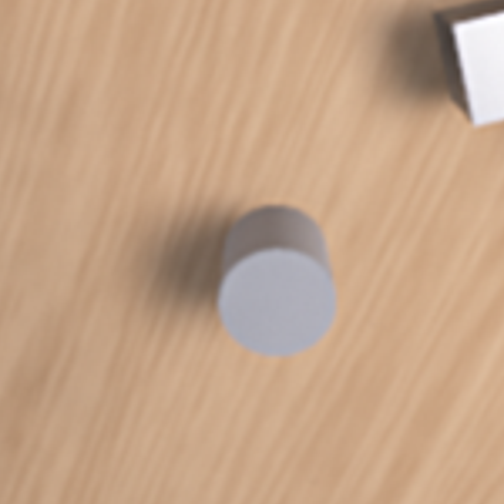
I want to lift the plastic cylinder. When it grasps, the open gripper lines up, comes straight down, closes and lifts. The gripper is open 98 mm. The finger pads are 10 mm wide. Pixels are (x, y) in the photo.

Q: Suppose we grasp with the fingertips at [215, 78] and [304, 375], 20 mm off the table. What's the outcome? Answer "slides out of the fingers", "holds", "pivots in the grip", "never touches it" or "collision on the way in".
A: holds
